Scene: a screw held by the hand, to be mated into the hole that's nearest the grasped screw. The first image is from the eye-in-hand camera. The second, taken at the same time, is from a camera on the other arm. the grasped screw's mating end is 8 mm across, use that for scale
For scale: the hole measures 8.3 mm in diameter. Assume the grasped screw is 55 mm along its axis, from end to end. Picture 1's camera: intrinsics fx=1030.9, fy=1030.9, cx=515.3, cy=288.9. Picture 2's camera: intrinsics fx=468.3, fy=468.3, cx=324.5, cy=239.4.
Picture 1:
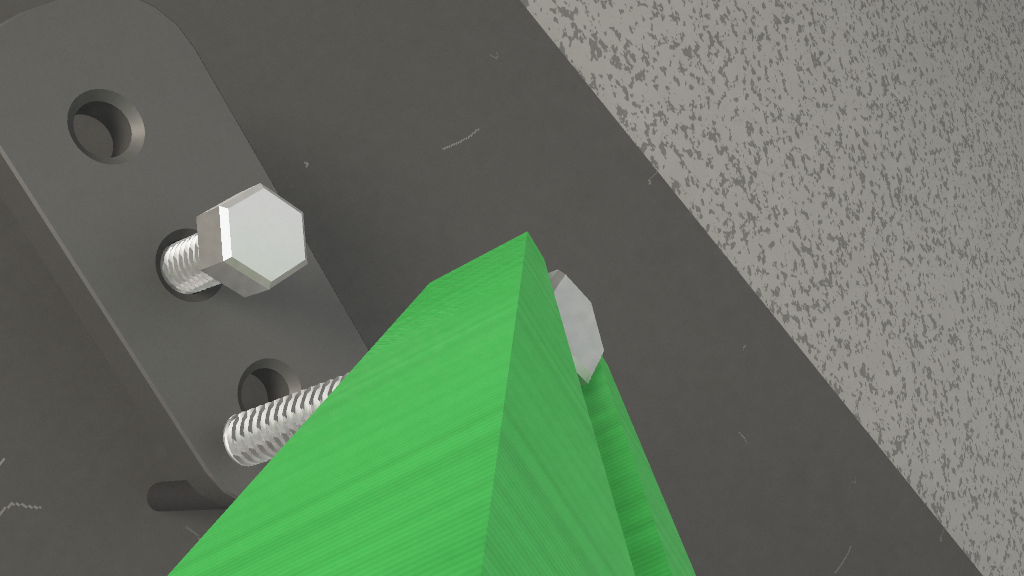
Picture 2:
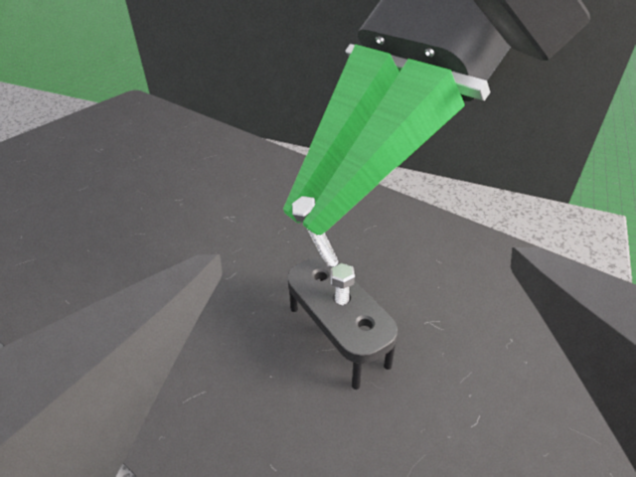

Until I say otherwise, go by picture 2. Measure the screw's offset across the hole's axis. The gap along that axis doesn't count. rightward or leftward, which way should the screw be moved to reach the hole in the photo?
leftward

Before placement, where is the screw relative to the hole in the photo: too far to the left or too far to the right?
It's too far to the right.

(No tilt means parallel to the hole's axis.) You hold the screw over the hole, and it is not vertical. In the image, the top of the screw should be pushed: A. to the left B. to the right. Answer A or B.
B

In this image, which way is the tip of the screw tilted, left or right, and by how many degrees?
Right, 16.8 degrees

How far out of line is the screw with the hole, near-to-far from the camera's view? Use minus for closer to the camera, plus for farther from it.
+7.1 mm

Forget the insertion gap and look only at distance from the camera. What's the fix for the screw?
Move it toward the camera.

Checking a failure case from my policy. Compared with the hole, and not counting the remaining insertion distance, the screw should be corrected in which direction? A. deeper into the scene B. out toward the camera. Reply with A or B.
B

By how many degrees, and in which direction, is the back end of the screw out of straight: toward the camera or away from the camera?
11.0°, toward the camera
